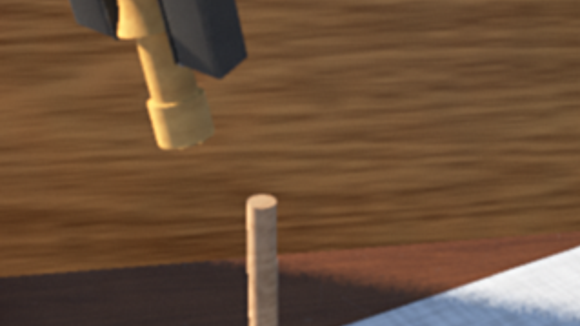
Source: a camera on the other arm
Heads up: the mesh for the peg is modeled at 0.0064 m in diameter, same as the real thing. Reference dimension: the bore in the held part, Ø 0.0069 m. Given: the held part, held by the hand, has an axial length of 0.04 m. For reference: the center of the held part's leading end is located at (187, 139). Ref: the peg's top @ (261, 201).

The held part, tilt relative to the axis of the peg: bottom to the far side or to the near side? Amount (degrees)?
7 deg to the near side
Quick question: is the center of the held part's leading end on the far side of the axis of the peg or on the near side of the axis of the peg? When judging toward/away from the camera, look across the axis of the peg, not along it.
near side
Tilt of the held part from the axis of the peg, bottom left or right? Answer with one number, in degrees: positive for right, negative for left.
12
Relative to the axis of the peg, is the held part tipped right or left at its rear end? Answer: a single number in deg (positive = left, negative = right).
12
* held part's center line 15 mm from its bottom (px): (169, 72)
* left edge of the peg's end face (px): (247, 202)
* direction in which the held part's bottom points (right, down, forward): [0.19, 0.92, 0.33]
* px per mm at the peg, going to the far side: 2.1
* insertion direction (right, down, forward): [-0.04, 0.91, 0.42]
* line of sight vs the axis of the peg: 63 deg
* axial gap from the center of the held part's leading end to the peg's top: 16.8 mm
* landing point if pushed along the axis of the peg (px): (190, 209)
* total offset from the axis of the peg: 15.8 mm
